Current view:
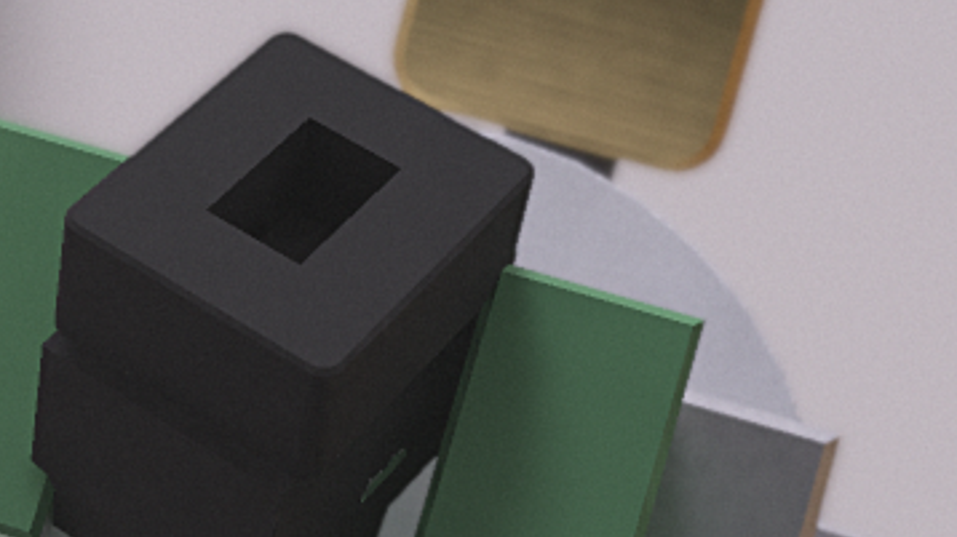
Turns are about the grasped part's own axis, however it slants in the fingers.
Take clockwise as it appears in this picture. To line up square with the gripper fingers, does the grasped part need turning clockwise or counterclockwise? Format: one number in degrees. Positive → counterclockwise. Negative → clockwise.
18
